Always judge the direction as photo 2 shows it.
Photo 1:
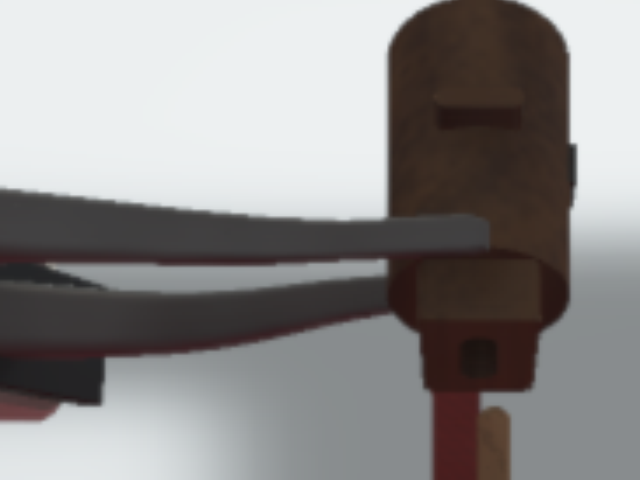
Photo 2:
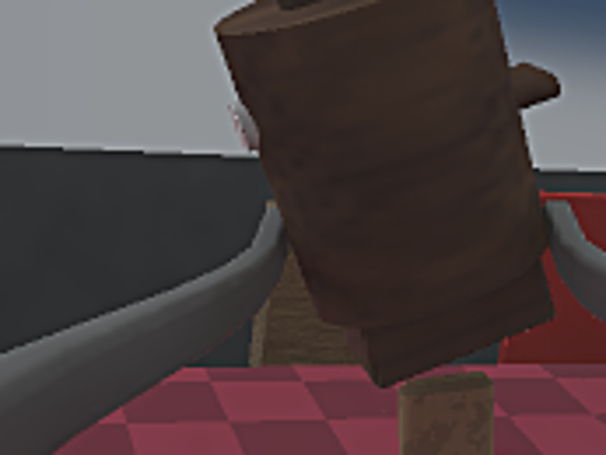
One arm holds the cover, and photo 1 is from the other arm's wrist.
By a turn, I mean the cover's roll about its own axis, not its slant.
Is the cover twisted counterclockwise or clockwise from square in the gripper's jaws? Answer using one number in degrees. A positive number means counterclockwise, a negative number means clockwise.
18

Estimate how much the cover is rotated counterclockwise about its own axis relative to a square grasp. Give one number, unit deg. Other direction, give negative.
18
